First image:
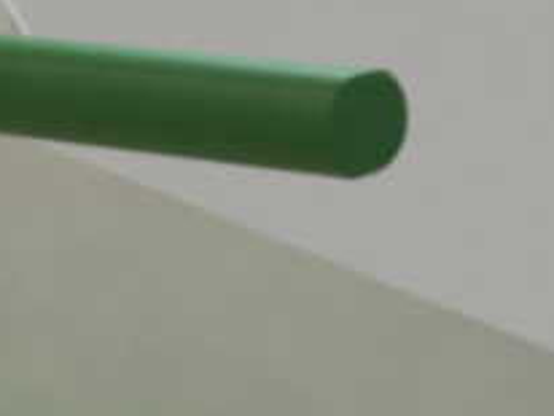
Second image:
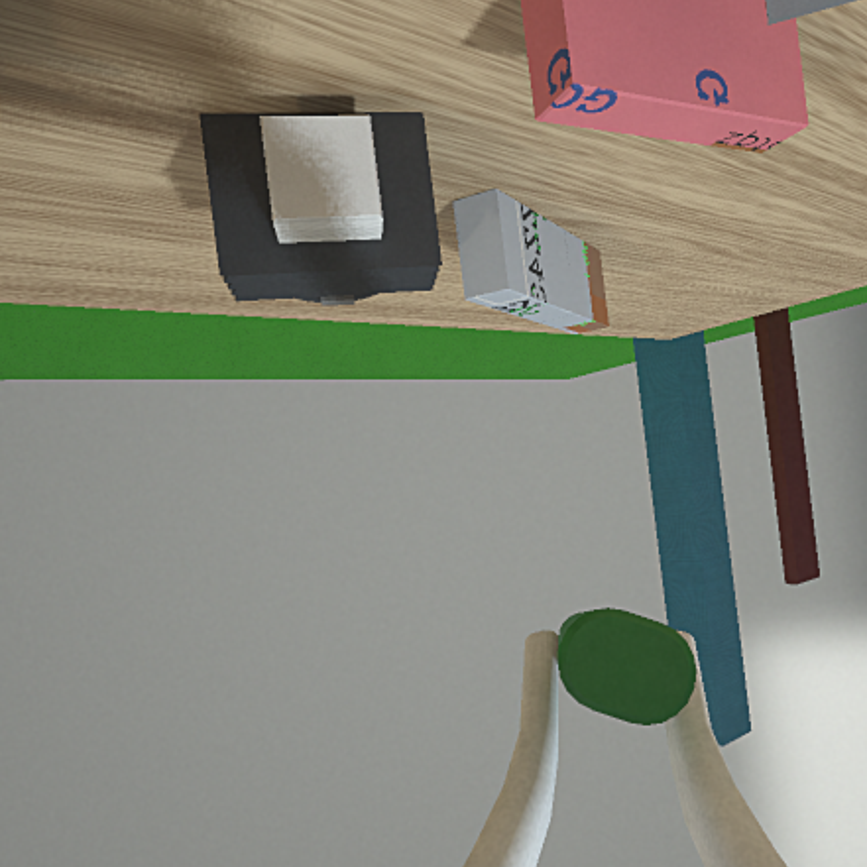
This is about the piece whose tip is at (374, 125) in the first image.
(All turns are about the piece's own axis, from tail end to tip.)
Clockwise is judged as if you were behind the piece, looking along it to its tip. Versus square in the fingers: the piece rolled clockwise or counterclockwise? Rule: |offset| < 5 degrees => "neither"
Clockwise
